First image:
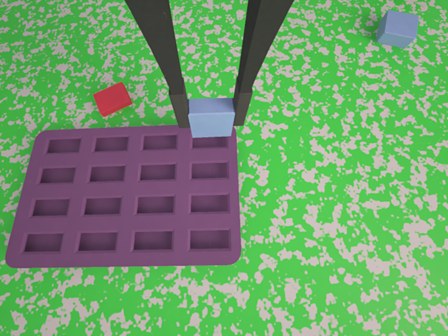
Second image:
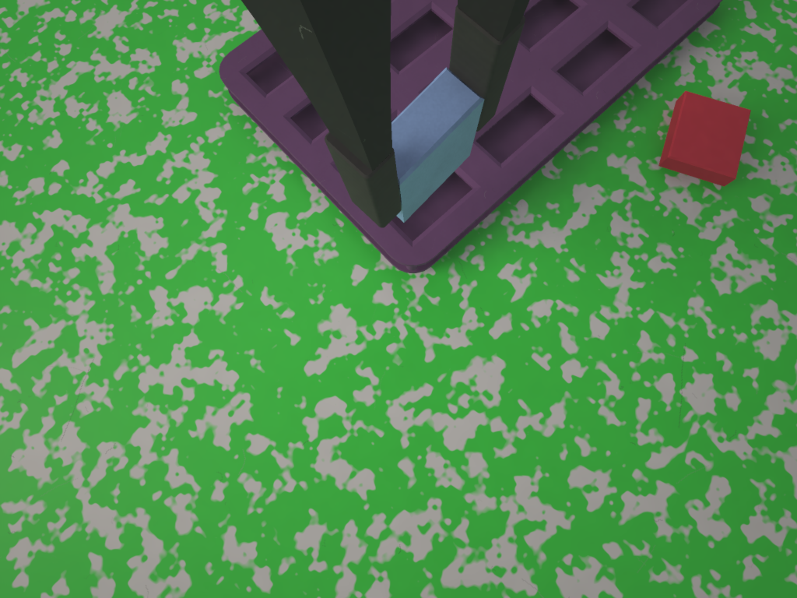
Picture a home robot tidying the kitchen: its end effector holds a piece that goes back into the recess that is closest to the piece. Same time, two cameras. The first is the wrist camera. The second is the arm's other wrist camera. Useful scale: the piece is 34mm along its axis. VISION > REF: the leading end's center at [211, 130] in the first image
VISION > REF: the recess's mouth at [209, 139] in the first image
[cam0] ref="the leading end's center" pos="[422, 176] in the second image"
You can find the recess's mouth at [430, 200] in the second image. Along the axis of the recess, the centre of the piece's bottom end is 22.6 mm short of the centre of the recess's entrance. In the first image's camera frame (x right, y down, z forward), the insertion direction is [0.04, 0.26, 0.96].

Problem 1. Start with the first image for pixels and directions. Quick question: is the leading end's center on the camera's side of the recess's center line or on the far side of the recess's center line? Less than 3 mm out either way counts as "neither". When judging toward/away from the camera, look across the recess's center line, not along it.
neither

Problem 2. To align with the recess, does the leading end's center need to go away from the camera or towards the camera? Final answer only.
away

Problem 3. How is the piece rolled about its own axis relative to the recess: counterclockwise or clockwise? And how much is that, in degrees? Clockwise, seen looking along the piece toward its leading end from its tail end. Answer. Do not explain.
counterclockwise, 3°

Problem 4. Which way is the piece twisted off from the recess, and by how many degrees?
Counterclockwise, 3°

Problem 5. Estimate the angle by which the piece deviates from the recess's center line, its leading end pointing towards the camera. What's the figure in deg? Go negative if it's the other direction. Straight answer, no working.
2

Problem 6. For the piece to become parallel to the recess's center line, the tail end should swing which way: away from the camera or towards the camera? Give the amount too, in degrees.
towards, 2°

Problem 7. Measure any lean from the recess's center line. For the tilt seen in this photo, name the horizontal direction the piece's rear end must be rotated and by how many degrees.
Left, 6°

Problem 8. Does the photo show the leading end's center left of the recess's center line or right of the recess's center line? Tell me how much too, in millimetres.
right, 4.4 mm

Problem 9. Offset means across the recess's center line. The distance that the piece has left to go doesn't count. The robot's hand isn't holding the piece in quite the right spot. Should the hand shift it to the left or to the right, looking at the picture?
It should shift it to the left.
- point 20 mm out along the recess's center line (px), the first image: [206, 130]
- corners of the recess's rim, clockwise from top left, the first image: [192, 133], [225, 132], [226, 146], [191, 147]
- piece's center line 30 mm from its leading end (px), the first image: [211, 108]
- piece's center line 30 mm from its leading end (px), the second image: [423, 131]
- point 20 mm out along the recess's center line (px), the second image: [434, 174]
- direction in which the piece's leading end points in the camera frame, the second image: [0.05, 0.12, 0.99]
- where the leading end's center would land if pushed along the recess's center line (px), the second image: [420, 206]
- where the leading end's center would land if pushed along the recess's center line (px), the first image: [213, 140]

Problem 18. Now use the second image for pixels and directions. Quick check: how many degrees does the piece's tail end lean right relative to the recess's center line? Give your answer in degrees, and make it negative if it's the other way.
-1
